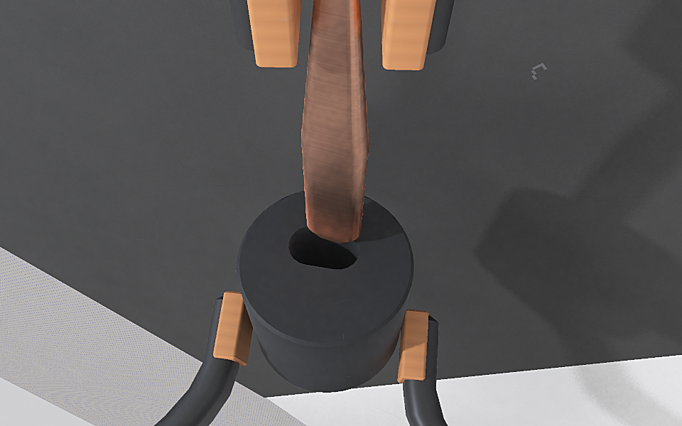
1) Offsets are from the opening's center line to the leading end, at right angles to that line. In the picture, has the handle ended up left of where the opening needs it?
No
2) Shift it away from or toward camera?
Toward
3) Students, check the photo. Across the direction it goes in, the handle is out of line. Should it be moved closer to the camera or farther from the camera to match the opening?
Closer
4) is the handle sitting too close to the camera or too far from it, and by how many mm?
too far from the camera, 3.3 mm
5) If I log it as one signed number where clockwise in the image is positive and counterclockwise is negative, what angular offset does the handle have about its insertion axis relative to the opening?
8°
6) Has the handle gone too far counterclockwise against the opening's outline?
No
